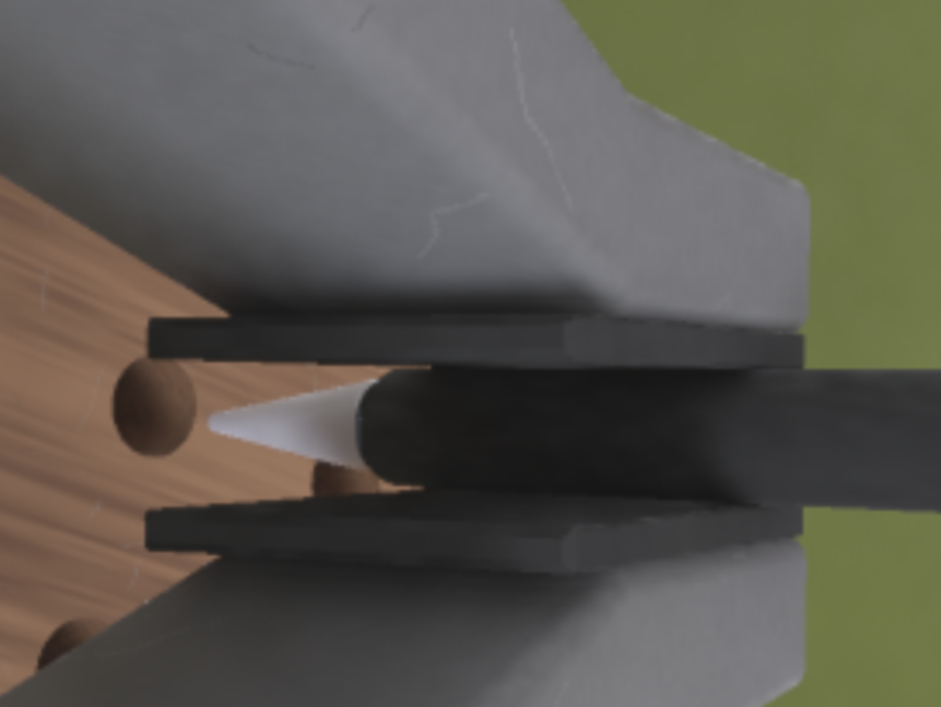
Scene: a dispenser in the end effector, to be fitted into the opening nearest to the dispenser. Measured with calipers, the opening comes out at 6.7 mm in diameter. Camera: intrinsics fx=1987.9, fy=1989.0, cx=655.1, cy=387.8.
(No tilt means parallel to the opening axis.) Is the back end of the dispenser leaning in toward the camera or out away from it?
away
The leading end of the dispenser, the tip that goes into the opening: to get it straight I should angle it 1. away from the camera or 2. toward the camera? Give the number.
1
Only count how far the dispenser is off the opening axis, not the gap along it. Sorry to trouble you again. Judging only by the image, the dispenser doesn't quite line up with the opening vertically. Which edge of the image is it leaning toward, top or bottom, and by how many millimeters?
Bottom, 1 mm
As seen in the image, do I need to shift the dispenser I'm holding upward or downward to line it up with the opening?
upward
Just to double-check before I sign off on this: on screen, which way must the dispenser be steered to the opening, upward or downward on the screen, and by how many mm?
Upward, 1 mm
